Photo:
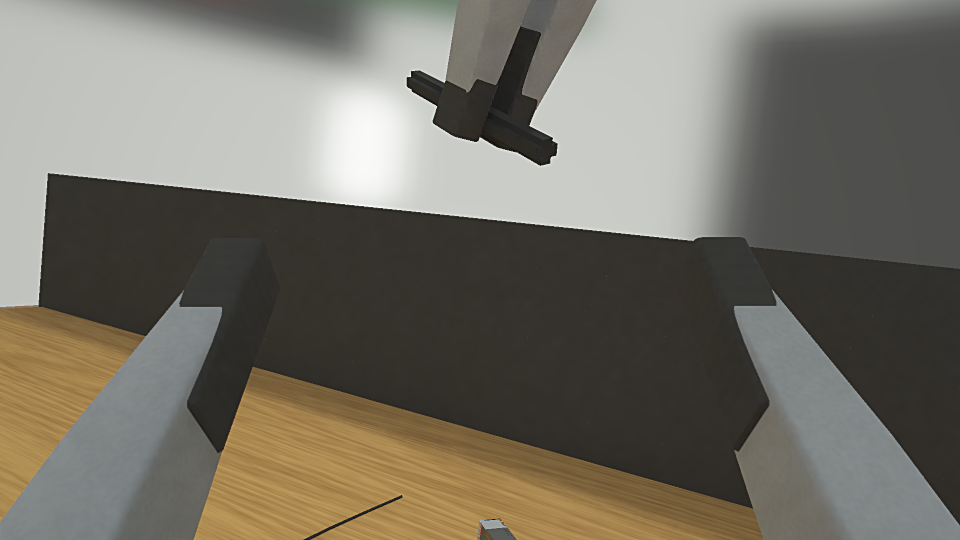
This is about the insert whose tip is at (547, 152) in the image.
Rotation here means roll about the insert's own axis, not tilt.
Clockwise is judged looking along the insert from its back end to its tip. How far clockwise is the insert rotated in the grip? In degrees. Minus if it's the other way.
22
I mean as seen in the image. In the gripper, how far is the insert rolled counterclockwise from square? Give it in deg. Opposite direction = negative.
22
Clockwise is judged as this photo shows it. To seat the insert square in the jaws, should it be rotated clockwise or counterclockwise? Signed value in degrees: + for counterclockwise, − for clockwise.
-22
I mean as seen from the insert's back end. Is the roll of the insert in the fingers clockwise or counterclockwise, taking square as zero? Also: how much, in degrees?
Clockwise, 22°
